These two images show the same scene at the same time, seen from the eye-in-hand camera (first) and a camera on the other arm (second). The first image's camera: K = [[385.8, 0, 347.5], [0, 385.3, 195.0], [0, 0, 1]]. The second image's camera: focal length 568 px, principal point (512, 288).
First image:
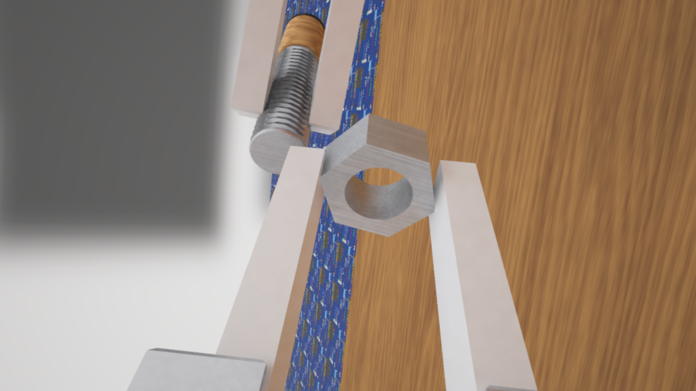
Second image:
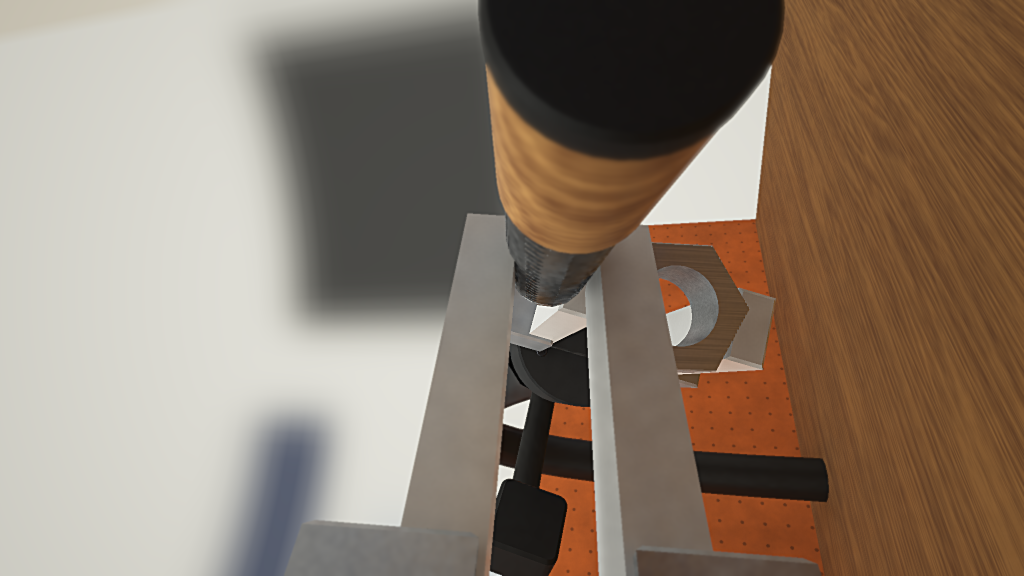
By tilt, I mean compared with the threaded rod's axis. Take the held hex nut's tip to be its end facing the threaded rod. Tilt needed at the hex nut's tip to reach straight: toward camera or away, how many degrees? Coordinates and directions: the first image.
Toward, 2°
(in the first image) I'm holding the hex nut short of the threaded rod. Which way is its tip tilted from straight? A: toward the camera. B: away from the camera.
B
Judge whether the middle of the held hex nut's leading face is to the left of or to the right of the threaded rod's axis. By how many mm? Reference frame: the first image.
34.0 mm right
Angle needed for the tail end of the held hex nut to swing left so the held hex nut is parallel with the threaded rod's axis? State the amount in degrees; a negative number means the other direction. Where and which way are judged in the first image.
-5
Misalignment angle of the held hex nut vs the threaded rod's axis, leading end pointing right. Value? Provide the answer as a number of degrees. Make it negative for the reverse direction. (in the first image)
+5
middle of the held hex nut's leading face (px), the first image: (379, 161)
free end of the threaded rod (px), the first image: (277, 153)
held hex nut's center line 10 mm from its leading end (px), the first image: (379, 180)
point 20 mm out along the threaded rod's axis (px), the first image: (268, 194)
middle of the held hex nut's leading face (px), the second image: (678, 305)
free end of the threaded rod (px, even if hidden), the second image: (547, 268)
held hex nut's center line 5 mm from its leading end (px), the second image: (671, 308)
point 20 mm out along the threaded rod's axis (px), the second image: (543, 281)
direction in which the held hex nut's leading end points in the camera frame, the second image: [0.08, -0.17, -0.98]
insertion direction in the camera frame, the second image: [-0.01, -0.15, -0.99]
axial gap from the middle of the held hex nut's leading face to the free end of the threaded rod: 1.7 mm
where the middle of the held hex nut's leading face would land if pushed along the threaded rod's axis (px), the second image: (680, 304)
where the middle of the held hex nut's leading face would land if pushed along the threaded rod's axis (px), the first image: (379, 158)
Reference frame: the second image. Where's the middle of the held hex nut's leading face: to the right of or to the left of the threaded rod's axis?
right
